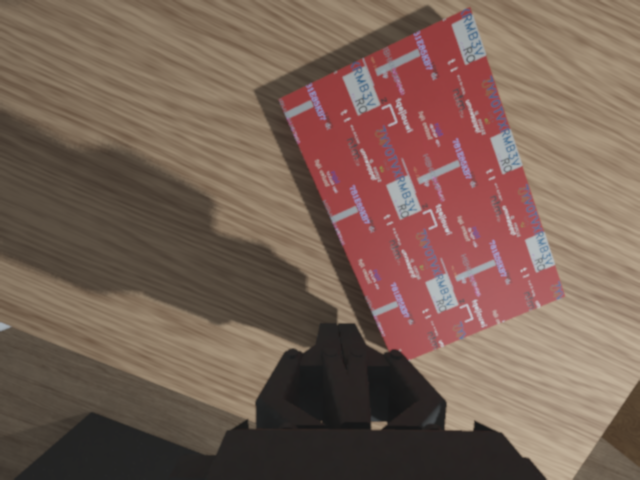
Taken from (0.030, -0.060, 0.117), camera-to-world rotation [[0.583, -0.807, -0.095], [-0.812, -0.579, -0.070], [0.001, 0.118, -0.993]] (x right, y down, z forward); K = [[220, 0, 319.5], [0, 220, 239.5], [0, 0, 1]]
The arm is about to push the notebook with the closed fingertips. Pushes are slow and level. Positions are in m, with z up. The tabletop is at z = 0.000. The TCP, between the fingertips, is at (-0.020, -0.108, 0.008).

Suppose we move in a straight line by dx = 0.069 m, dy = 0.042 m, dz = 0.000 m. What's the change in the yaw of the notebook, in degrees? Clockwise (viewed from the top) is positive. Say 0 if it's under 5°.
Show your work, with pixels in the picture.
The push goes from (337, 343) to (352, 188).
In the picture, it goes mostly up.
The center of mass is at (423, 203).
The push's line passes left of the center of mass.
Pushing up, left of the center of mass, turns it clockwise.
Answer: 14
